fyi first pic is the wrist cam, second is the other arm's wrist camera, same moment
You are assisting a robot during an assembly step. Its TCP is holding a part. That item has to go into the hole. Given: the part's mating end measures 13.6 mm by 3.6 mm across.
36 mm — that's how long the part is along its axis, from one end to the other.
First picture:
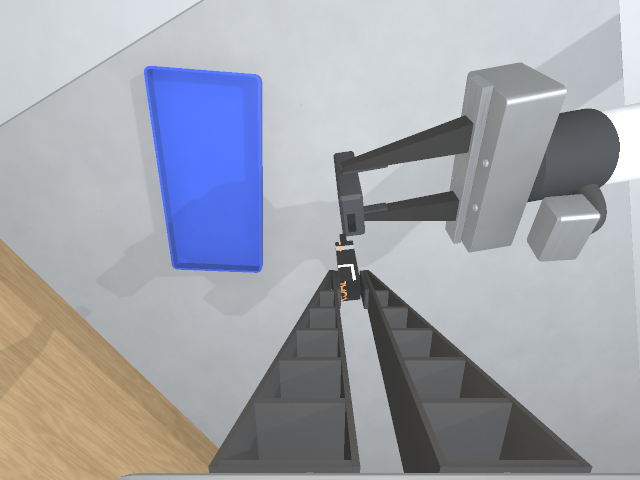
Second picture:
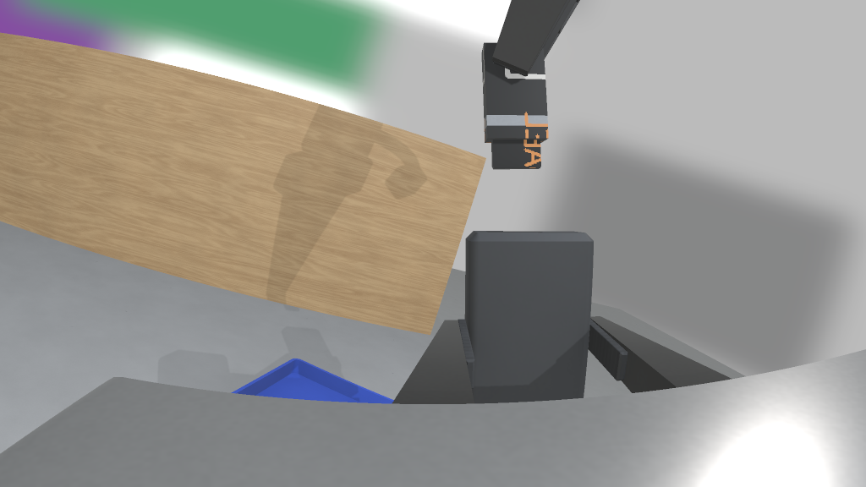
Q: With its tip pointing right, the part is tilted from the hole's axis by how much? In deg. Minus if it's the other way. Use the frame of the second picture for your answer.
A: 1

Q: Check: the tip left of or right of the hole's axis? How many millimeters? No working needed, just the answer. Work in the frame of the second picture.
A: 0 mm

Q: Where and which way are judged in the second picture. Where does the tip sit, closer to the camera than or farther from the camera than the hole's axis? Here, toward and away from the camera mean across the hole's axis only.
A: Farther

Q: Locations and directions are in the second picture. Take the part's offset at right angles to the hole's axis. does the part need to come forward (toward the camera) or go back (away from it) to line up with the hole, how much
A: forward, 7 mm

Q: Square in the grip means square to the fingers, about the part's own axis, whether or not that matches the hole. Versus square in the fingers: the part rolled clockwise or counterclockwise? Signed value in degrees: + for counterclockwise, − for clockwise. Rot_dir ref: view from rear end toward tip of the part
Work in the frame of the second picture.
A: 6

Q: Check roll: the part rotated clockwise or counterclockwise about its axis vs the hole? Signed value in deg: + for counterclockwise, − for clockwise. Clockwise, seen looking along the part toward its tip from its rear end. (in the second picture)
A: -2
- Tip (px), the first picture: (343, 241)
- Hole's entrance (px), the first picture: (351, 223)
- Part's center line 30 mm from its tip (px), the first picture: (349, 282)
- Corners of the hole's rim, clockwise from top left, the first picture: (346, 214), (355, 213), (356, 231), (348, 232)
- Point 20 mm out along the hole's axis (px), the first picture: (355, 245)
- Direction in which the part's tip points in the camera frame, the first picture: [-0.06, -0.70, 0.71]
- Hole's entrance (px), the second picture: (514, 231)
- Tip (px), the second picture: (516, 168)
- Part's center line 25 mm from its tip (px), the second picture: (513, 83)
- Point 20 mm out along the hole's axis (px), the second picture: (514, 156)
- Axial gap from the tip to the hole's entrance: 17 mm
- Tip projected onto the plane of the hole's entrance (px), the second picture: (516, 230)
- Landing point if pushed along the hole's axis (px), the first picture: (340, 222)
